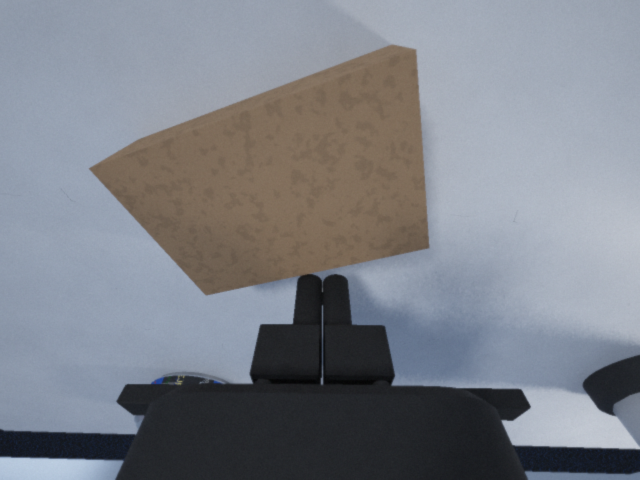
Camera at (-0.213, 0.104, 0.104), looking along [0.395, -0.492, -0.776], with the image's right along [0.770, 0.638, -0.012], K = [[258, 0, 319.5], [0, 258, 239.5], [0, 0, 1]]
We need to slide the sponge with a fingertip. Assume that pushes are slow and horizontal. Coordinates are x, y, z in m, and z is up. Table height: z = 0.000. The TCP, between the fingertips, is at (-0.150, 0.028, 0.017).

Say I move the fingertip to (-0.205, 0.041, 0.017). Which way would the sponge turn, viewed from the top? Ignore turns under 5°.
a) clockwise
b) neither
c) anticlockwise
a

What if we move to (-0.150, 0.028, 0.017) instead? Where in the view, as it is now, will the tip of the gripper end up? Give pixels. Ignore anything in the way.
(323, 282)

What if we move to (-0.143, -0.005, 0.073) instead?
(284, 436)

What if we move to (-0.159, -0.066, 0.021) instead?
(220, 354)

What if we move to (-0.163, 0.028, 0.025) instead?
(300, 284)

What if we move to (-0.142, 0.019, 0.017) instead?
(322, 297)
